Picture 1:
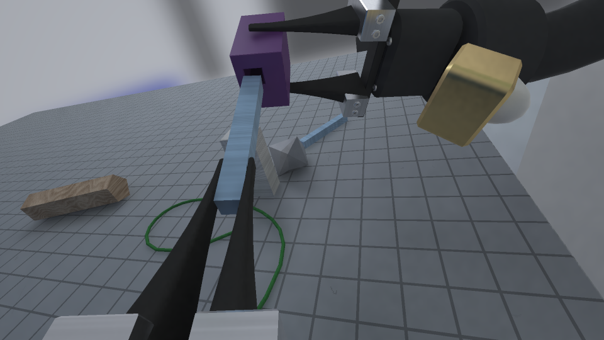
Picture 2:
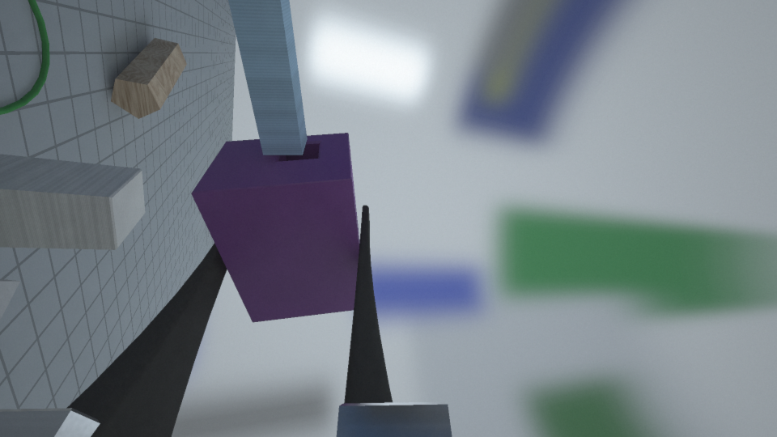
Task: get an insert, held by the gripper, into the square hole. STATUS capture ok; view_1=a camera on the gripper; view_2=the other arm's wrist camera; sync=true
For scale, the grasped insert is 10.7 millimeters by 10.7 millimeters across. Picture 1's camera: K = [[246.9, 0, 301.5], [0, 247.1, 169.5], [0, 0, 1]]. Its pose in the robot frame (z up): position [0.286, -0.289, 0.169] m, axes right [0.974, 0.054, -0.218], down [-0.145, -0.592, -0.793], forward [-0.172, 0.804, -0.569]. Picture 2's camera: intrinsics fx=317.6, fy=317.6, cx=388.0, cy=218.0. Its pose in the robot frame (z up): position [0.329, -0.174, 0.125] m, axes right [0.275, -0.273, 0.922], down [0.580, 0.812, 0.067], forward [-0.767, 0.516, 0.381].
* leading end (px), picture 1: (253, 83)
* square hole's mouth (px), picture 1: (254, 77)
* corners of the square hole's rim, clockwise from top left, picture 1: (243, 69), (261, 68), (264, 84), (247, 85)
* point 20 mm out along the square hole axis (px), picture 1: (250, 98)
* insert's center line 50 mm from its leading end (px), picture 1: (243, 139)
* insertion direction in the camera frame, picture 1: [-0.02, -0.81, 0.59]
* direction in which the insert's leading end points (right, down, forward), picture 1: [-0.03, -0.77, 0.64]
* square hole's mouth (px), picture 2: (299, 150)
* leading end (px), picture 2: (286, 146)
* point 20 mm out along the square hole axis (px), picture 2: (284, 77)
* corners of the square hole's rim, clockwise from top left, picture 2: (282, 144), (319, 141), (317, 157), (277, 160)
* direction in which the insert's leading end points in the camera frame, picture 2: [-0.04, 0.79, 0.61]
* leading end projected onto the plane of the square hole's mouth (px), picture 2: (287, 149)
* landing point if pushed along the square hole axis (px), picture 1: (253, 82)
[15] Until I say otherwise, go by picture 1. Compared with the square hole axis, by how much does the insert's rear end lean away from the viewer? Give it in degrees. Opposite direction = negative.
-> -3
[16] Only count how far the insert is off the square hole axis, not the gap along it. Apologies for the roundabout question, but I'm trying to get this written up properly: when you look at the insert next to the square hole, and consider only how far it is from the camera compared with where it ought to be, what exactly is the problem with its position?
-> It's too far from the camera
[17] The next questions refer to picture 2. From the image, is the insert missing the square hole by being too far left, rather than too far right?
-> Yes
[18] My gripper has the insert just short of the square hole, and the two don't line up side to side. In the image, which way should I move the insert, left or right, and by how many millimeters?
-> Right, 3 mm
